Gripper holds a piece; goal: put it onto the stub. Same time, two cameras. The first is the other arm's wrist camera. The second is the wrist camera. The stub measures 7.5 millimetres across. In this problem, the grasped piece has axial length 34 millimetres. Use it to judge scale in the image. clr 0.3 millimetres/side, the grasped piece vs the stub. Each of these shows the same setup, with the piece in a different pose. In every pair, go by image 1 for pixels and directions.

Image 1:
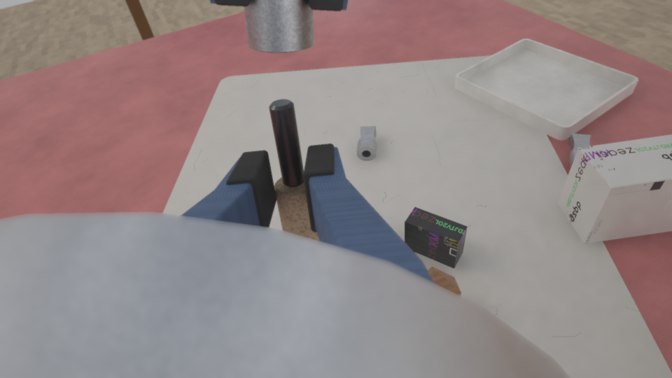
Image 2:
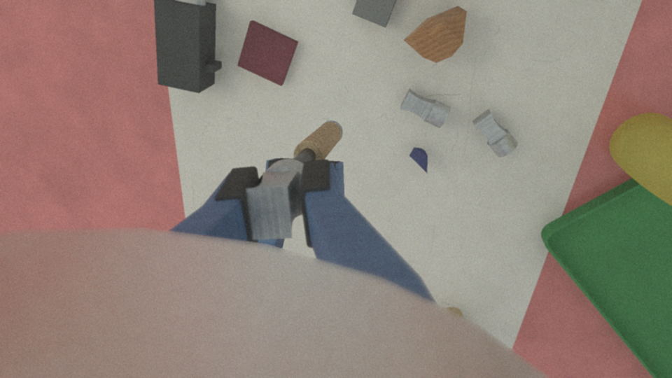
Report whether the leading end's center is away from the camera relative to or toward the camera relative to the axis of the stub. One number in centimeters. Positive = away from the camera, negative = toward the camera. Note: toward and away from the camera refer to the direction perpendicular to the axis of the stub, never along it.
-0.08
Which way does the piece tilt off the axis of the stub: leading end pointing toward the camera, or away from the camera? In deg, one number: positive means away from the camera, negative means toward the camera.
-1.4
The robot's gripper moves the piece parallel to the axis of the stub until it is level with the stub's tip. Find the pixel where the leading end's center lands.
(290, 102)
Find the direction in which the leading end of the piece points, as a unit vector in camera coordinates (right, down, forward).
[0.00, 0.86, 0.51]
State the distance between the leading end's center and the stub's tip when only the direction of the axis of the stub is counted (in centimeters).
1.65 cm

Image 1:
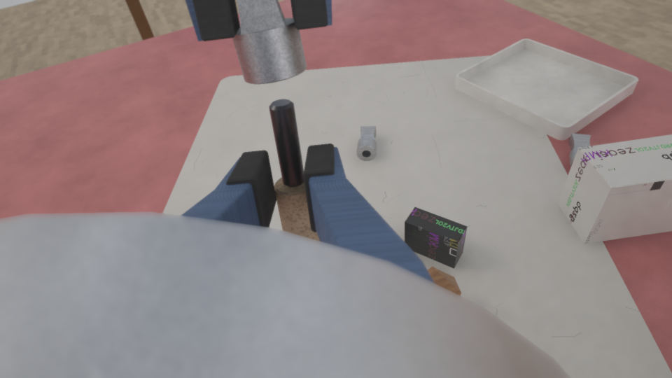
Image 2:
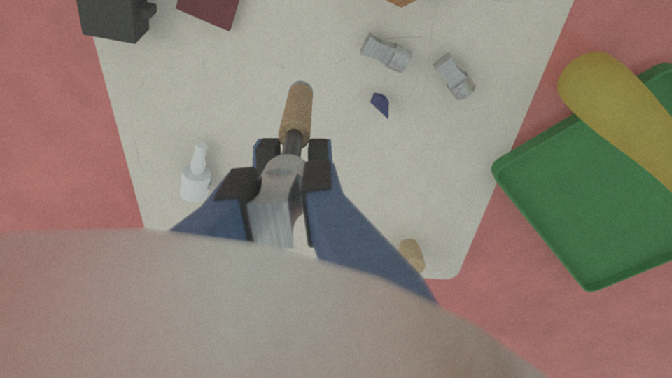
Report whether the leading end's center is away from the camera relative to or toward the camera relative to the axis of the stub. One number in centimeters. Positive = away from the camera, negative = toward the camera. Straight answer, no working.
-0.14
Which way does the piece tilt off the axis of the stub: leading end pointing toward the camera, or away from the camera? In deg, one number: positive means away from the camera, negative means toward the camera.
-3.3
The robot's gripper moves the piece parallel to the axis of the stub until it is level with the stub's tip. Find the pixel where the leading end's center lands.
(281, 104)
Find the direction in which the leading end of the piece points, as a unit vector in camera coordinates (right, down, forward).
[0.17, 0.85, 0.50]
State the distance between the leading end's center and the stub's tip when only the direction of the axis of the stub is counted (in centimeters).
0.91 cm

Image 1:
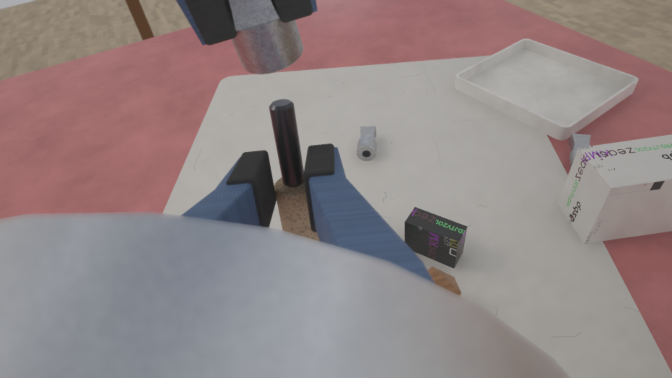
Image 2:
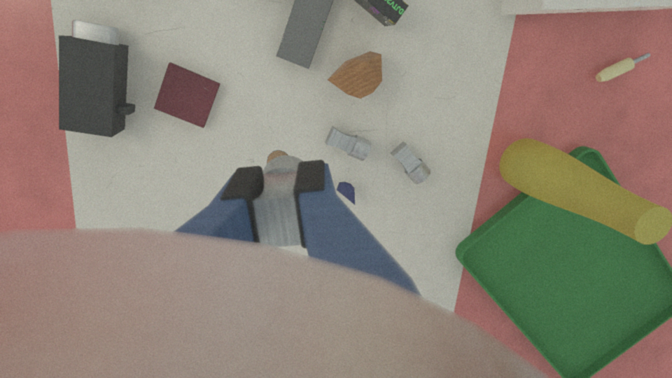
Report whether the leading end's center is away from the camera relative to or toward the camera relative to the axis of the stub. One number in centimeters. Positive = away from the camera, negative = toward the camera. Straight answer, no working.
0.12
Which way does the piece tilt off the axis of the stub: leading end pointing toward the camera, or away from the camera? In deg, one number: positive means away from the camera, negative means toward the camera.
13.4
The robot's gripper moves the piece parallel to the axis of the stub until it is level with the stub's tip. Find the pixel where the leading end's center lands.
(280, 101)
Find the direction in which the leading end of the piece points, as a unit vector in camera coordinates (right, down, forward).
[0.22, 0.65, 0.73]
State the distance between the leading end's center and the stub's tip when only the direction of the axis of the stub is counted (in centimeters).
1.34 cm
